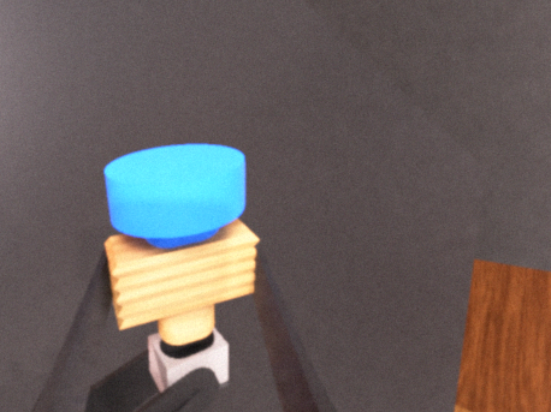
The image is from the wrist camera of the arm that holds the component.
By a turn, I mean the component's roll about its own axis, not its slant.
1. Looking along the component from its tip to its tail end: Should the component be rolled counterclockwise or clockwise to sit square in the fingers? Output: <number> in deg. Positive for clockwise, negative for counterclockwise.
-18

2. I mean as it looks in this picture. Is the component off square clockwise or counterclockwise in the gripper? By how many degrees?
counterclockwise, 18°

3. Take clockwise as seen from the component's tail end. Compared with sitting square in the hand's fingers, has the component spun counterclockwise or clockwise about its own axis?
counterclockwise
